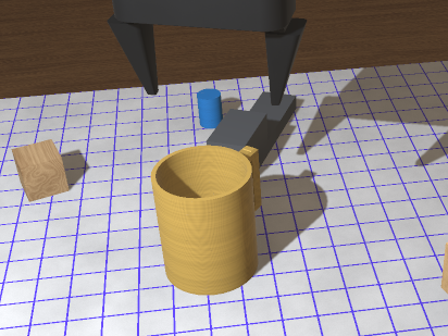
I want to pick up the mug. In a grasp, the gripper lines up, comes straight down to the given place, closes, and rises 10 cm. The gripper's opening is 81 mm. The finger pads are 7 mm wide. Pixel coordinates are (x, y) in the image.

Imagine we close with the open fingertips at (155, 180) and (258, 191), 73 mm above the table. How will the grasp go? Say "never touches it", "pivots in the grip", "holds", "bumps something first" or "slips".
holds
